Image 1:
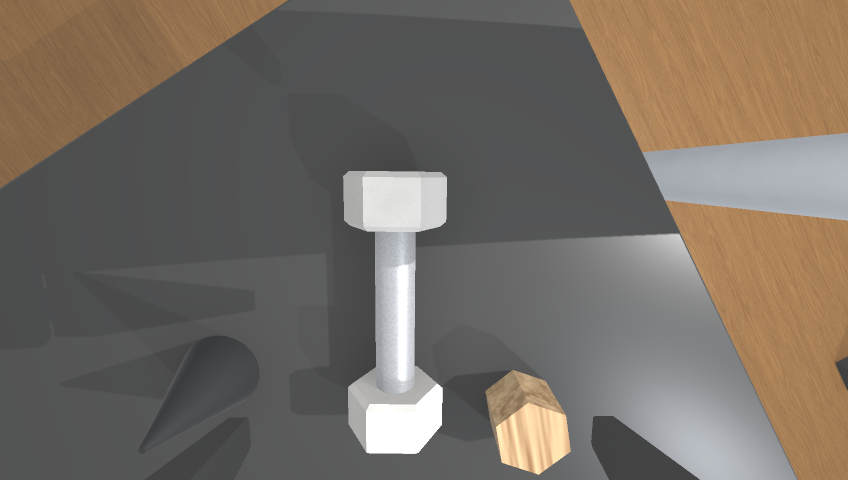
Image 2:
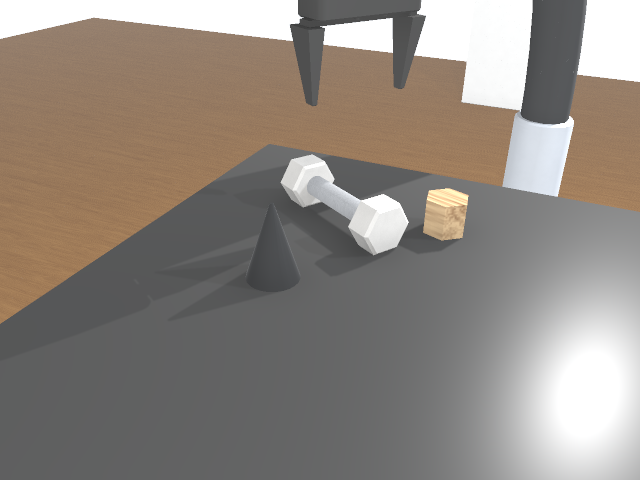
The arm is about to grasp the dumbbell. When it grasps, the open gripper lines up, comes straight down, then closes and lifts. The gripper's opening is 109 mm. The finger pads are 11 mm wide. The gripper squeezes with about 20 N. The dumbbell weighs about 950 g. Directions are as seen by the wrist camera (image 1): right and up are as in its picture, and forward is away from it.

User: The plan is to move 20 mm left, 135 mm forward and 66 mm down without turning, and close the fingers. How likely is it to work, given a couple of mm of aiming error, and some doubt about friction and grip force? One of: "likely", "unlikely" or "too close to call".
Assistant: unlikely

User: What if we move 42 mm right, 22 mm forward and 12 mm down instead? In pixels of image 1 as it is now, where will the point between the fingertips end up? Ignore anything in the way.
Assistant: [533, 433]

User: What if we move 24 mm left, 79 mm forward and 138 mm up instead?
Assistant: [375, 91]

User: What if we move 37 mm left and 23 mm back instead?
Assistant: [280, 472]

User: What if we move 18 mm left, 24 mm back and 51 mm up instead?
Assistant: [352, 276]
